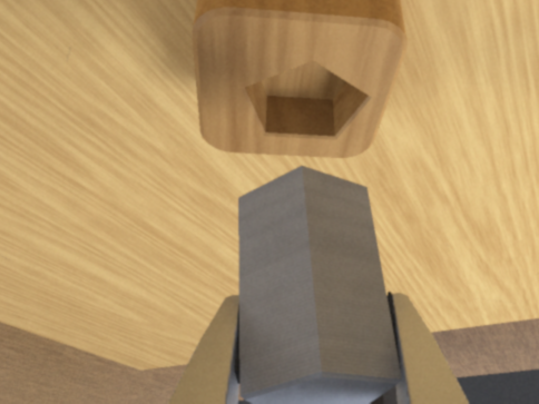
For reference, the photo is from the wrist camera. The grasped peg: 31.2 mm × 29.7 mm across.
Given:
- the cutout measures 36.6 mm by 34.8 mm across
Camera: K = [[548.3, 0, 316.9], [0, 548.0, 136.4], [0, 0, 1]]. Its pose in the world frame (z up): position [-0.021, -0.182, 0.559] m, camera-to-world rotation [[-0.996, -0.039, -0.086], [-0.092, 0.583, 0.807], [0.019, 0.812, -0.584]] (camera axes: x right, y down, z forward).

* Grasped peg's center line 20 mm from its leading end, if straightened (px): [303, 277]
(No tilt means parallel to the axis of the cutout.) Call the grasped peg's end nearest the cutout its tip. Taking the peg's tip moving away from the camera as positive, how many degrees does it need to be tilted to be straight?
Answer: -2°
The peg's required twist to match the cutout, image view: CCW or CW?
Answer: CW
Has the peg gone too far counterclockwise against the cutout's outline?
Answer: Yes
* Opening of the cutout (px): [305, 106]
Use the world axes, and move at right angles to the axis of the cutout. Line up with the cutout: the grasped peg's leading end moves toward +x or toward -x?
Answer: -x
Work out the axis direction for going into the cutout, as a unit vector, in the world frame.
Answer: [0.00, 0.00, -1.00]
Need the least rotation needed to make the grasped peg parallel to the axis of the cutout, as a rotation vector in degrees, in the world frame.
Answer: [-3, 4, 0]
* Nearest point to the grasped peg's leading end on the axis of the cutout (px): [306, 216]
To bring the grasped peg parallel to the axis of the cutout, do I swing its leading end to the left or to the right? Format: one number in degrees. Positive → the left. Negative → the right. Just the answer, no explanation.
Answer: -4
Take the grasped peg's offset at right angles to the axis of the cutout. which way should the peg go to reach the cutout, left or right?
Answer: right
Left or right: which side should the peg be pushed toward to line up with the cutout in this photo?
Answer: right
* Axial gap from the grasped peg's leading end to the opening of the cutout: 37 mm
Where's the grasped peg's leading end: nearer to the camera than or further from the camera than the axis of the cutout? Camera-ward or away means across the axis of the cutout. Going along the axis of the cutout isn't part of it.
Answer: Nearer
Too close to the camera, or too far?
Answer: Too close.
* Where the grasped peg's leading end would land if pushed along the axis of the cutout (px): [302, 88]
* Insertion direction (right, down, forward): [-0.02, -0.81, 0.58]
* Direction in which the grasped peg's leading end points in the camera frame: [-0.10, -0.79, 0.61]
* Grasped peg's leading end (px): [303, 200]
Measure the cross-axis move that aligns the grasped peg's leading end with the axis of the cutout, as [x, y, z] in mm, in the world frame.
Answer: [-1.3, 8.4, 0.0]
